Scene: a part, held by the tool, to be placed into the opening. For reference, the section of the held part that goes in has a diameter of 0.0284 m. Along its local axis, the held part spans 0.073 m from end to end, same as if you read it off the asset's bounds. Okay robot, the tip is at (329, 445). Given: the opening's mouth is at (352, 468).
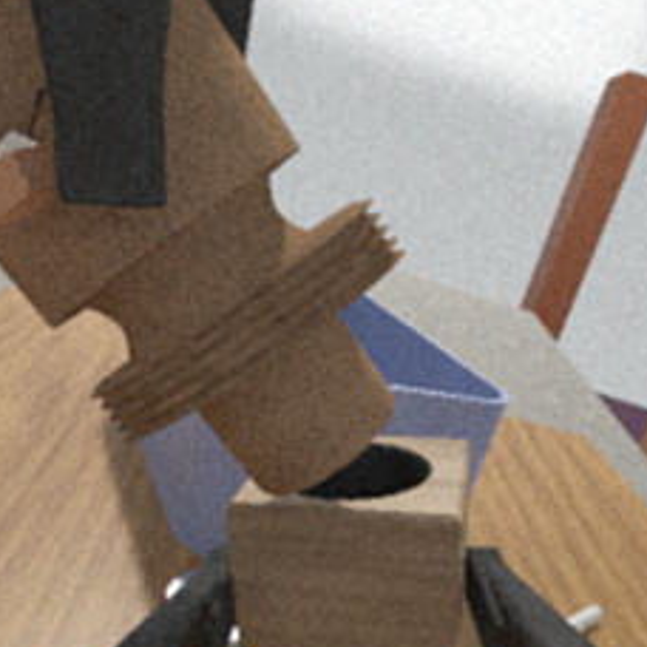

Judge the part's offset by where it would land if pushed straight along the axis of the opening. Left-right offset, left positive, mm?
4.1 mm
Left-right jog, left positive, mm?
-4.1 mm
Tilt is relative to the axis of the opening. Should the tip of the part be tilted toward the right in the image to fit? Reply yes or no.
no
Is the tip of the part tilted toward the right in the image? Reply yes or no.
yes
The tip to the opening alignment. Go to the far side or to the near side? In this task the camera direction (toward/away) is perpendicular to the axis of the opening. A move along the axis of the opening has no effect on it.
far side
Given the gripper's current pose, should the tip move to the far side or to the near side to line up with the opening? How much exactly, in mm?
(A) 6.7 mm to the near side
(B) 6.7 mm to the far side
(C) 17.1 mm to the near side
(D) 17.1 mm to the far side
D
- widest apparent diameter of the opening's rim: 150 px
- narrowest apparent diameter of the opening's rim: 56 px
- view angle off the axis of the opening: 68°
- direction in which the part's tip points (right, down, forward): [0.56, 0.76, 0.32]
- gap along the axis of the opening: 11.2 mm
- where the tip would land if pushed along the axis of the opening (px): (332, 504)
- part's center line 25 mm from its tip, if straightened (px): (324, 300)
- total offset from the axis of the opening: 17.6 mm
